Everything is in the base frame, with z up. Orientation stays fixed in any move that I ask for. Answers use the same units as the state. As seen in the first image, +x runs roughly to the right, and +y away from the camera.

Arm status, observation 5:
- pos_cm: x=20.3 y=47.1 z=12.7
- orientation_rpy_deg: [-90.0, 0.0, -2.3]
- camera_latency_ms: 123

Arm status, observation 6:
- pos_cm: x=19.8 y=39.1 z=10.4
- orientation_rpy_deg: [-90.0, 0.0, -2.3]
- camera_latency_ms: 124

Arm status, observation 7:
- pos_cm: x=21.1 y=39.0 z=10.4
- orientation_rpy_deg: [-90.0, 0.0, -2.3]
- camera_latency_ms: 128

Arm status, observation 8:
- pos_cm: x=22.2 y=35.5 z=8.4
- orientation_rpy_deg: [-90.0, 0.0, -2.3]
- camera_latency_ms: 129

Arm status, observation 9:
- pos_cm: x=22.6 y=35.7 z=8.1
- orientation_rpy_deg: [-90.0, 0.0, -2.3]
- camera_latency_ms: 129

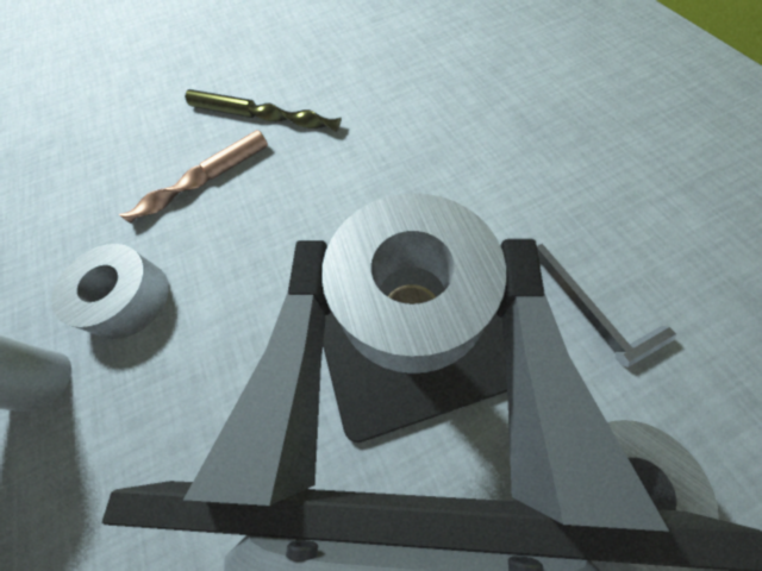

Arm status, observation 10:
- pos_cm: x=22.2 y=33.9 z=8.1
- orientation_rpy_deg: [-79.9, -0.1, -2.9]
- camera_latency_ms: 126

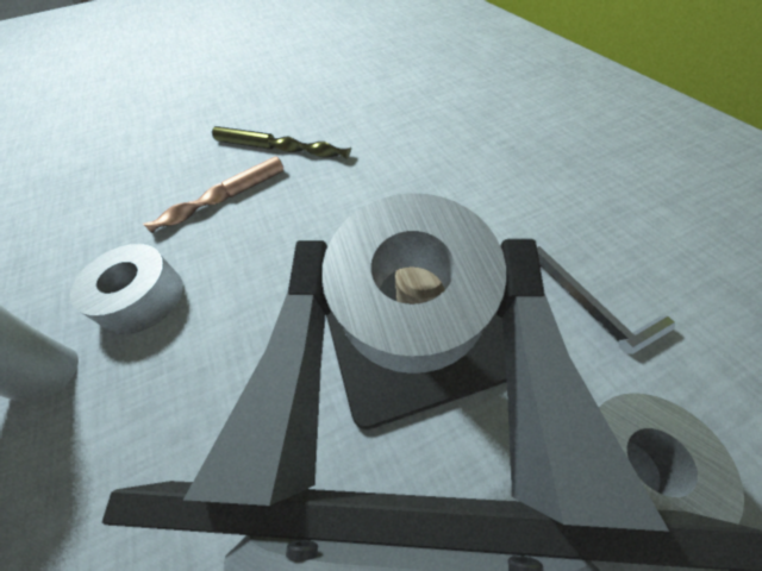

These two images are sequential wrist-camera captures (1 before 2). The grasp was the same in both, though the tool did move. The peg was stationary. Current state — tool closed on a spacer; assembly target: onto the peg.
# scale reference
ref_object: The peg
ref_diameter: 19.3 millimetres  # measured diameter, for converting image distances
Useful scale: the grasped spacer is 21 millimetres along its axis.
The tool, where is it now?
x=22.2 y=33.9 z=8.1
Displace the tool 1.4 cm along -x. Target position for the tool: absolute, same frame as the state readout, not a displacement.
x=20.8 y=33.9 z=8.1
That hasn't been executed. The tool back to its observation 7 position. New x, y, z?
x=21.1 y=39.0 z=10.4
